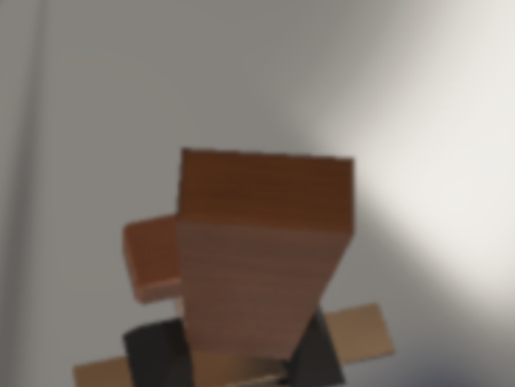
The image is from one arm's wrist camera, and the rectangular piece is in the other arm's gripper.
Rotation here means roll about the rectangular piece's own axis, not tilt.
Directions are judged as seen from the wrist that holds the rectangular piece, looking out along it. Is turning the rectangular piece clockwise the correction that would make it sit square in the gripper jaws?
Yes
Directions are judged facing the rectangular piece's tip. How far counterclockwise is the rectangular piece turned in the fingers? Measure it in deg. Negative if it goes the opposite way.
-18
